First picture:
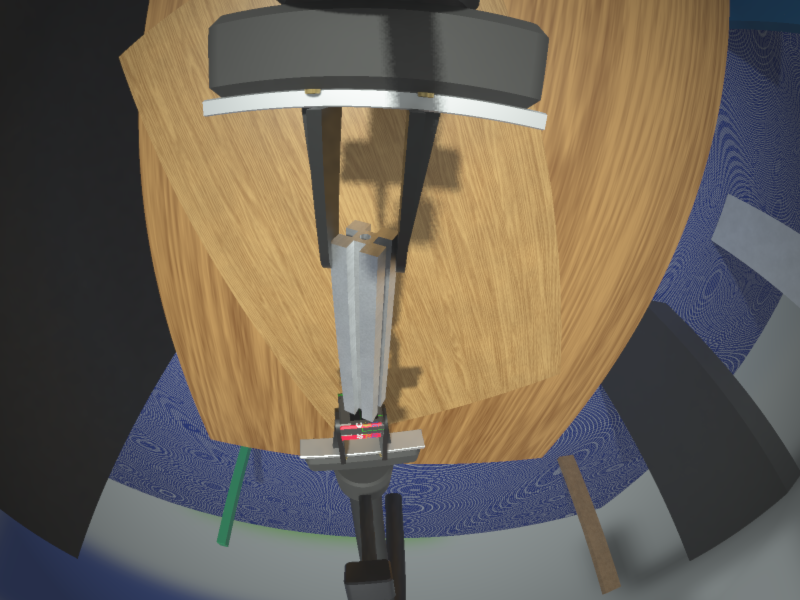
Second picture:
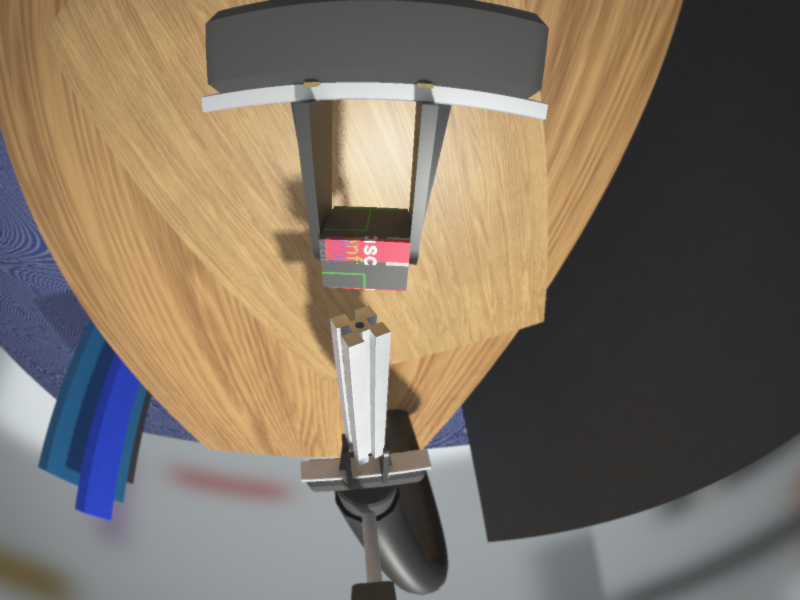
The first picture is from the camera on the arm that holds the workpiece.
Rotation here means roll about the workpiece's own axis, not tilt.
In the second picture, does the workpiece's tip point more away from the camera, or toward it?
toward

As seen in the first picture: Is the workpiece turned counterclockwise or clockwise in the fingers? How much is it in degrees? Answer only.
22° clockwise

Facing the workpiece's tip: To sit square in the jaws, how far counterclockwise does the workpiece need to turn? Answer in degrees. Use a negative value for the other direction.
-22
